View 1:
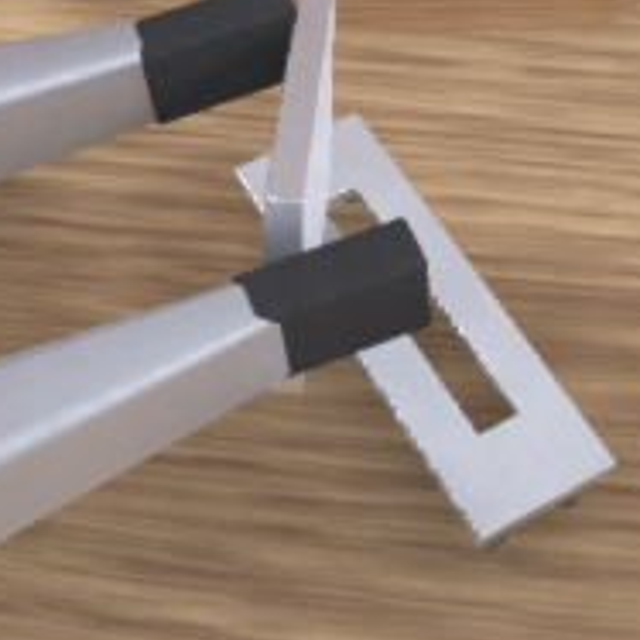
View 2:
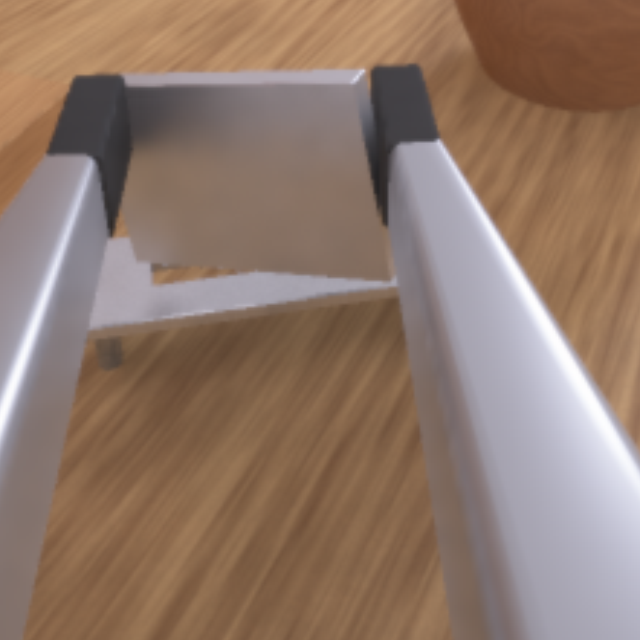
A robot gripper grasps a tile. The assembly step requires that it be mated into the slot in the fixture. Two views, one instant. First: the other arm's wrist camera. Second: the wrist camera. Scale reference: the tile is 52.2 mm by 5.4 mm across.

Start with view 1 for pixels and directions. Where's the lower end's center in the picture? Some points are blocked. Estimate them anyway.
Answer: x=301, y=274
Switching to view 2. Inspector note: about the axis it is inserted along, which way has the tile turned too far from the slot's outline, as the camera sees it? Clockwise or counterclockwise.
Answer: clockwise
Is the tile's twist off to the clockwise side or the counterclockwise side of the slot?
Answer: clockwise
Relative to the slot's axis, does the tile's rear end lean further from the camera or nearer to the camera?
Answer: Further
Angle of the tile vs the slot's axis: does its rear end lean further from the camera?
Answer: Yes
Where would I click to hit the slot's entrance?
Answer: x=284, y=254
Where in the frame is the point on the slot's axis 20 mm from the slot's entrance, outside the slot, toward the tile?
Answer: x=281, y=176
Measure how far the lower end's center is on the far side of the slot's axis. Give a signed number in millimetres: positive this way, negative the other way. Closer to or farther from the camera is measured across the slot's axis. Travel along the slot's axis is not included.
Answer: -17.2
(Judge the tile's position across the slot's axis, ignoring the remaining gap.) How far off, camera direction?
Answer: 17.2 mm too close to the camera.
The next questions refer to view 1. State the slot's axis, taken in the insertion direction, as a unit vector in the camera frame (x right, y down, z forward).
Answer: [0.09, 0.62, 0.78]
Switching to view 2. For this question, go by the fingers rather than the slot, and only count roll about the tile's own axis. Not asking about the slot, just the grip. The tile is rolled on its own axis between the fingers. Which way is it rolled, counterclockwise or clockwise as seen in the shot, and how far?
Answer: Clockwise, 25°
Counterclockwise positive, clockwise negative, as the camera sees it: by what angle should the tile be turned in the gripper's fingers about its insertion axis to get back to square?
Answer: 25°
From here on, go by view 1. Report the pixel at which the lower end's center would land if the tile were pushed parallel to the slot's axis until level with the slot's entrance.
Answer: x=308, y=320
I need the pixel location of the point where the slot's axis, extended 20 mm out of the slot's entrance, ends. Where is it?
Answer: x=408, y=232
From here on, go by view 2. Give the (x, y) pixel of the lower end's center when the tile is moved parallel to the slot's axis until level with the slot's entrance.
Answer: x=265, y=317
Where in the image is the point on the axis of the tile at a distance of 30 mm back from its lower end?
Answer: x=226, y=116
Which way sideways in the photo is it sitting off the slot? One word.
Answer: left
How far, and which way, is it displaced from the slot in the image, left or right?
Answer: 4.4 mm left
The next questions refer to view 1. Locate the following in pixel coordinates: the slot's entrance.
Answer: x=413, y=303
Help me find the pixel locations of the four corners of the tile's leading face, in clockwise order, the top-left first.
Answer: x=299, y=171, x=330, y=173, x=302, y=394, x=266, y=391
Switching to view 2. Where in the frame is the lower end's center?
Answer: x=262, y=263
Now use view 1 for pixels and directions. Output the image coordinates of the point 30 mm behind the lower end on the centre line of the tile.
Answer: x=301, y=124
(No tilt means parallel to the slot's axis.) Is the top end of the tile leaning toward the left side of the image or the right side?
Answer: Right side
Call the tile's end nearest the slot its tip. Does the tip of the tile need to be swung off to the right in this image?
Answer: Yes.
